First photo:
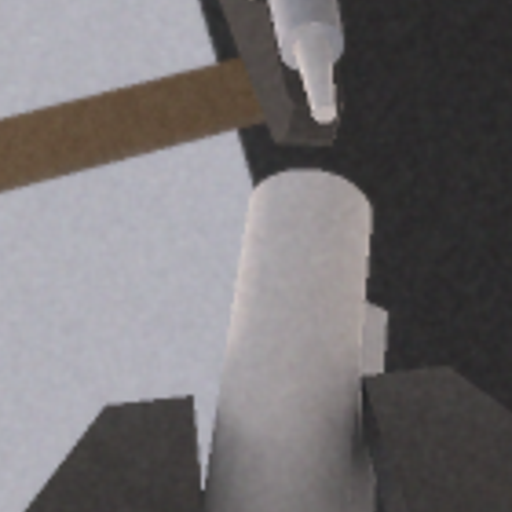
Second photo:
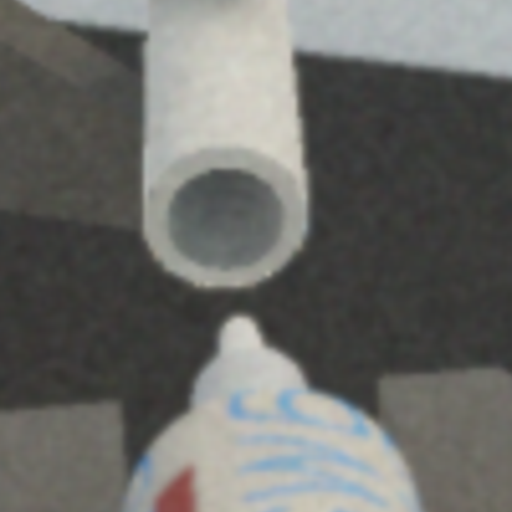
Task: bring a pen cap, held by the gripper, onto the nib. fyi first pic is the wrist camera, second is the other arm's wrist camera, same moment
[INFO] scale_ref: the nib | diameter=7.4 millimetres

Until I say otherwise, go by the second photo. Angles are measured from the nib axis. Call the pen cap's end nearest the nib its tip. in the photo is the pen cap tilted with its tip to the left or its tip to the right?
left

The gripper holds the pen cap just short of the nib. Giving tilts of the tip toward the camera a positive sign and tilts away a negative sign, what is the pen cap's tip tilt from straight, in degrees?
-12°

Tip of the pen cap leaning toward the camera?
No

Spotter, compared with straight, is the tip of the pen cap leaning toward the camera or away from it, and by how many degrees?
Away from the camera, 12°

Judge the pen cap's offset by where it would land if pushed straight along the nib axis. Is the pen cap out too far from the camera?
No

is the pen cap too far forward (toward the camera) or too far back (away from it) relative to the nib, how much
too far forward, 3.1 mm
